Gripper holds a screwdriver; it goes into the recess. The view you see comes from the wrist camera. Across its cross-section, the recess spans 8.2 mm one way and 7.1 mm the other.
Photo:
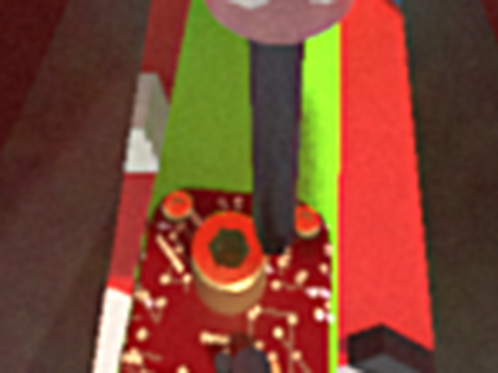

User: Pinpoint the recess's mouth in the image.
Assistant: x=229, y=247

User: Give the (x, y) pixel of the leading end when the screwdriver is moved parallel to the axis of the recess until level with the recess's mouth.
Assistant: x=273, y=256

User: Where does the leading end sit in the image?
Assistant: x=274, y=236

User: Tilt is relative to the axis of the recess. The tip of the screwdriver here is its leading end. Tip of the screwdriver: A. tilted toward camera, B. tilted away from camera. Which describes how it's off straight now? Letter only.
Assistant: B

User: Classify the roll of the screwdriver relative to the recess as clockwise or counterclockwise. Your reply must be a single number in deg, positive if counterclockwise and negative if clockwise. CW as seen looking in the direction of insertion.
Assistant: +3

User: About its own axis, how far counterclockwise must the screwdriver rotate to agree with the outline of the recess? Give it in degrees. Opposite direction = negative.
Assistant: -3

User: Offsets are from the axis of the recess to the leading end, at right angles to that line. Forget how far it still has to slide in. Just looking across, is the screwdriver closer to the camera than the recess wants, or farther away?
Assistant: closer

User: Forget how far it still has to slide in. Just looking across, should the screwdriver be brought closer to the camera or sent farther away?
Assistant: farther away

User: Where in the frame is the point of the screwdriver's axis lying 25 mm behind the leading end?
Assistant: x=275, y=170
